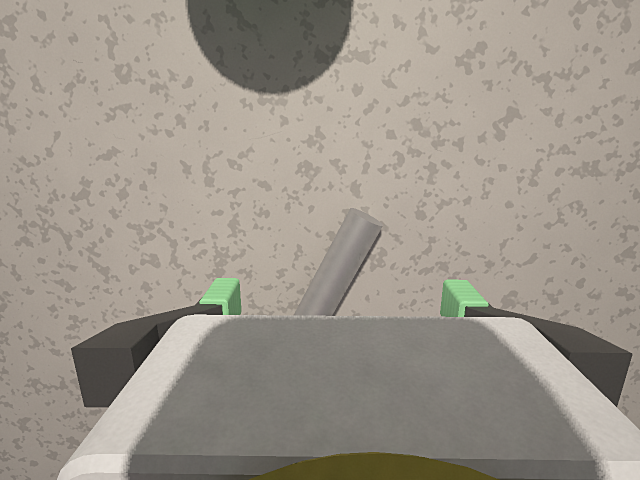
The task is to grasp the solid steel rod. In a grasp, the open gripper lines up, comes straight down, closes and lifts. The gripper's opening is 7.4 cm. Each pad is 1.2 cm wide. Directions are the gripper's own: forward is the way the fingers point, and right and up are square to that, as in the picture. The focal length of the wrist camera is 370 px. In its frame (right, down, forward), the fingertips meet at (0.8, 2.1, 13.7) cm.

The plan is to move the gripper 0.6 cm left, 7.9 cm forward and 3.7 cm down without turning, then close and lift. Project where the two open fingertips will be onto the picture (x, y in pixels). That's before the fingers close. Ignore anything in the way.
(264, 294) and (386, 294)

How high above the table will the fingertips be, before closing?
0.7 cm

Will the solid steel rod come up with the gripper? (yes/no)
yes

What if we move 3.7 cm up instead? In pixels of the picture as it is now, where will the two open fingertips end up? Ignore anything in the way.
(234, 196) and (452, 197)

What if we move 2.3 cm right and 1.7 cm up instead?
(301, 251) and (510, 253)
